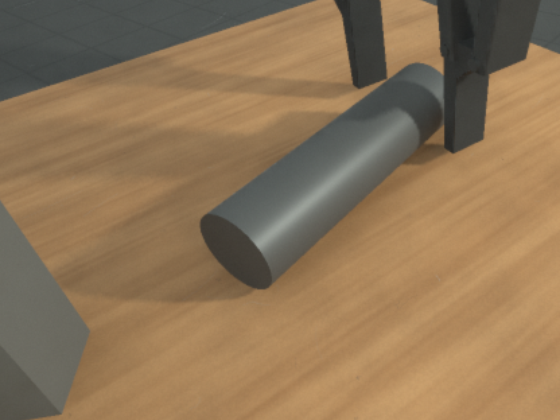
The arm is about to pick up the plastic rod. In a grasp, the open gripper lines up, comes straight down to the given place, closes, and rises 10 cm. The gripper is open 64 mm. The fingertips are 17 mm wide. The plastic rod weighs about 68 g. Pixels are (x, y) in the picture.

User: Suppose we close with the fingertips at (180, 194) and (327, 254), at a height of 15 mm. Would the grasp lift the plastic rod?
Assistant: Yes.
